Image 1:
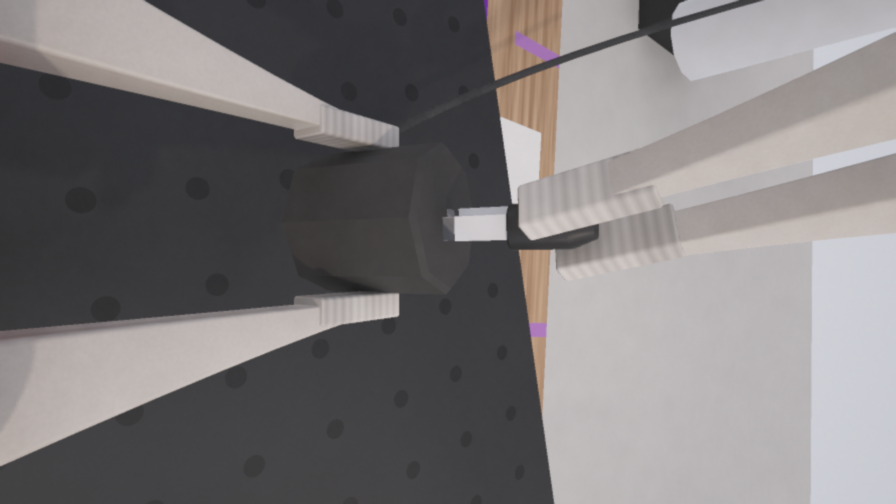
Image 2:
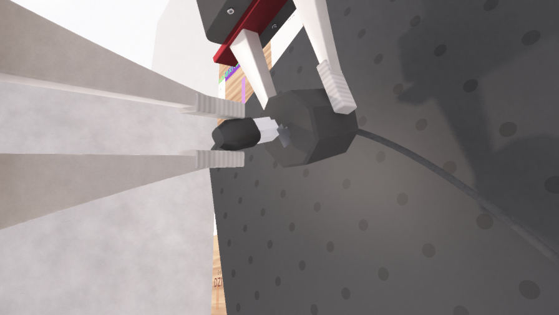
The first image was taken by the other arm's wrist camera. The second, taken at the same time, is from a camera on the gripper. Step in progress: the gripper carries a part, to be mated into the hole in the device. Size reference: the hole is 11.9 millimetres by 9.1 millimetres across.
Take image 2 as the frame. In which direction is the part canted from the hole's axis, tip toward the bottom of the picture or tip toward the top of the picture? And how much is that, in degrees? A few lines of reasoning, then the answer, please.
Tip at (271, 128)
30 mm back along its center line: (228, 135)
If it were straight, that would be at (228, 135)
The difference has a component of 0.1 px toward the top of the picture
At about 2.06 px/mm, that's 0.1 / 2.06 = 0.0 mm
Its rear end leans asin(0.0 / 30) = 0° that way
Final answer: 0°
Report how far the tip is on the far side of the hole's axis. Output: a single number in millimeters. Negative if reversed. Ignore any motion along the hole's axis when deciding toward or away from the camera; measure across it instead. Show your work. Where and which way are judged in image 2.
Image 2: tip at (271, 128), hole at (283, 135)
Image 1: tip at (461, 228), hole at (451, 228)
Let g be the gap along the axis, d the offset away from image 2's camera, and s the offset downward in image 2
s ≈ -5.1 mm
In image 2 it looks 5.6 mm out along the axis: 0.68 g + 0.73 d + 0.01 s = 5.6
In image 1 it looks 3.0 mm out along the axis: 0.92 g - 0.17 d + 0.35 s = 3.0
Solving: g = 5.7 mm, d = 2.5 mm
Final answer: 2.5
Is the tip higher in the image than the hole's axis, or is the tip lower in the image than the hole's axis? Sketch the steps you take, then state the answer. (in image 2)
Tip at (271, 128), hole at (283, 135)
Gap along the axis ≈ 5.6 mm
Pushed straight in, it lands at (278, 127)
Its miss has a component of 9.1 px toward the top of the picture
Scale that way ≈ 1.79 px/mm
Offset = 9.1 / 1.79 = 5.1 mm
Final answer: Higher
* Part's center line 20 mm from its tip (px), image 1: (531, 226)
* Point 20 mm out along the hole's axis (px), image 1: (517, 226)
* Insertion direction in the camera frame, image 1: [-0.92, 0.01, 0.40]
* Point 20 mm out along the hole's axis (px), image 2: (257, 141)
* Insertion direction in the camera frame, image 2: [0.68, -0.18, 0.71]
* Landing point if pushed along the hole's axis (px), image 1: (443, 229)
